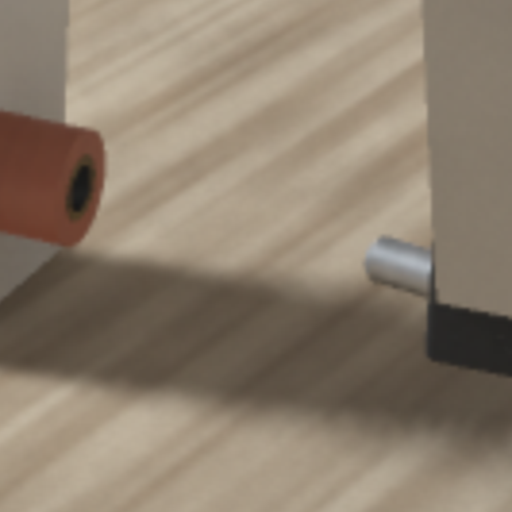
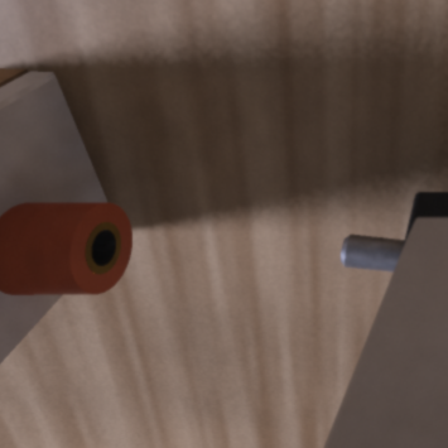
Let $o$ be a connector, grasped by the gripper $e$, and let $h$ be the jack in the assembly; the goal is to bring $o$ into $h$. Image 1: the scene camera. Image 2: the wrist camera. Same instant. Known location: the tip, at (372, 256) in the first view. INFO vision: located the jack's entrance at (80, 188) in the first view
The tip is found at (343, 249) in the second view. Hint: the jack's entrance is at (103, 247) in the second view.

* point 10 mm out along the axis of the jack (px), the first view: (156, 204)
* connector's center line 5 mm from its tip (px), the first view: (410, 268)
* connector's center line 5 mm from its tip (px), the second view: (373, 253)
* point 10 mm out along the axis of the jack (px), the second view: (168, 247)
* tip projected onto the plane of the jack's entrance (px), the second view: (106, 251)
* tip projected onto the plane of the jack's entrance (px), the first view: (77, 192)
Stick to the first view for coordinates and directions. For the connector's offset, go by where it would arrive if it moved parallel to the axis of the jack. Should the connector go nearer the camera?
No
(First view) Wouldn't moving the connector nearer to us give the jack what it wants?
No
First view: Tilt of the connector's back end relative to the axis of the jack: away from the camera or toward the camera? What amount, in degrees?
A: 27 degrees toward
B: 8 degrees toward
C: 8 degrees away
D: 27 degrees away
B
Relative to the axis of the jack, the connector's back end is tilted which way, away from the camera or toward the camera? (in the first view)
toward
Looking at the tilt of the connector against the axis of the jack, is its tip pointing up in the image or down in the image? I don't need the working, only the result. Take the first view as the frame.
up
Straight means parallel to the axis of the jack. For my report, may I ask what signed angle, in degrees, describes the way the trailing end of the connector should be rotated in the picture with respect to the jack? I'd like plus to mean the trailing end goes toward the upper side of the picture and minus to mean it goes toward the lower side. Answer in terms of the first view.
+4°
